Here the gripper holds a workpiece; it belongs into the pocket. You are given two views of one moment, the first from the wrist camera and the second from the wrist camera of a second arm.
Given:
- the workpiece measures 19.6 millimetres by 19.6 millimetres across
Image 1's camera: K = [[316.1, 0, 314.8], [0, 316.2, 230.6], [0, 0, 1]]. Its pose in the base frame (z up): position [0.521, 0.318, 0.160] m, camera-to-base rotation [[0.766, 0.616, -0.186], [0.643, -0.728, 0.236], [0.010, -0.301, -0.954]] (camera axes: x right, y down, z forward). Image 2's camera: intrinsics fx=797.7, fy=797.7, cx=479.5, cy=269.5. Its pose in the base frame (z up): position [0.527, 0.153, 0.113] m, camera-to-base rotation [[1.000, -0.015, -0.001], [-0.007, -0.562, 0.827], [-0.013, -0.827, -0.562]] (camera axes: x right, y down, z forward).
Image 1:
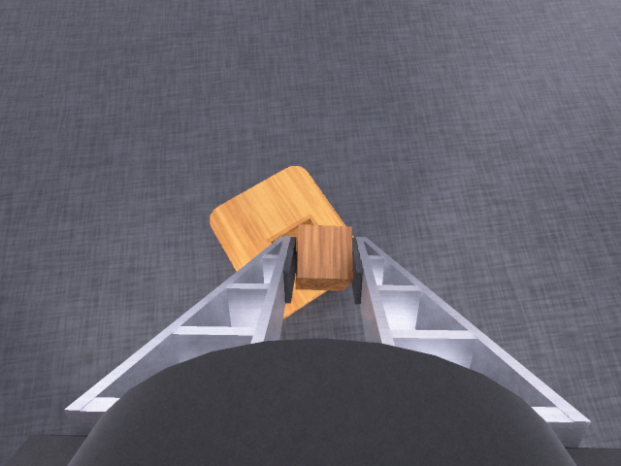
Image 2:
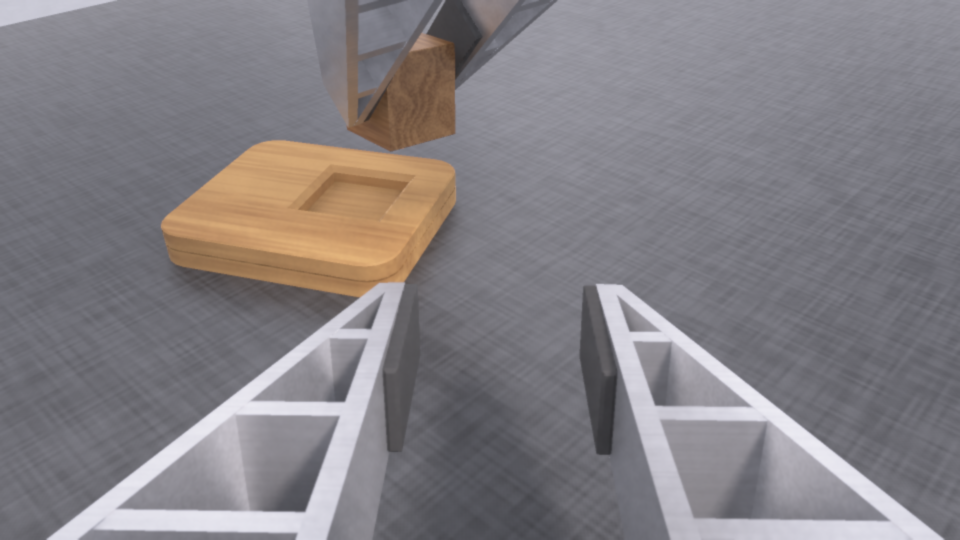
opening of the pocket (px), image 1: [302, 247]
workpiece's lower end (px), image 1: [319, 266]
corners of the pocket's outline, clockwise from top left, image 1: [270, 241], [309, 217], [335, 254], [294, 280]
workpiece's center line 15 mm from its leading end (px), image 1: [323, 257]
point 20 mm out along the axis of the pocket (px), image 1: [301, 236]
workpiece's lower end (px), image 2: [400, 132]
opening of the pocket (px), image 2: [353, 191]
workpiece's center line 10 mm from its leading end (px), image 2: [399, 93]
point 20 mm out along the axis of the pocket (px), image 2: [345, 122]
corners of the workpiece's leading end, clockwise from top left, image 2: [346, 130], [410, 114], [455, 134], [390, 152]
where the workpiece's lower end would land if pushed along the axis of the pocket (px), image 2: [405, 199]
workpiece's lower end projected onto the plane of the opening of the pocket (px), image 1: [318, 274]

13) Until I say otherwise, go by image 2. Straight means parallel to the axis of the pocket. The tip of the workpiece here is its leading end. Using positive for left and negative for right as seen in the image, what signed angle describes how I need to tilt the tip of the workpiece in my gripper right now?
-2°

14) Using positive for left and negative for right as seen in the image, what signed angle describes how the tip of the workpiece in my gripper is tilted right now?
2°

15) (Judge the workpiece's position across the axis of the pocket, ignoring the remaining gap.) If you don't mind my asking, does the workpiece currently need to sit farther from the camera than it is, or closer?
farther

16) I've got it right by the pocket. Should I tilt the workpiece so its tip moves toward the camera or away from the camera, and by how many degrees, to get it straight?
Tip away from the camera, 4°

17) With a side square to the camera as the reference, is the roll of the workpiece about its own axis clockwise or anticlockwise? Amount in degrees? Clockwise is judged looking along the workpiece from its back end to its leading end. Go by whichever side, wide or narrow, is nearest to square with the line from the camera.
34° anticlockwise

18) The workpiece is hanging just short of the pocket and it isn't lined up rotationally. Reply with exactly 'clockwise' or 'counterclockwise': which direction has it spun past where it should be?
clockwise
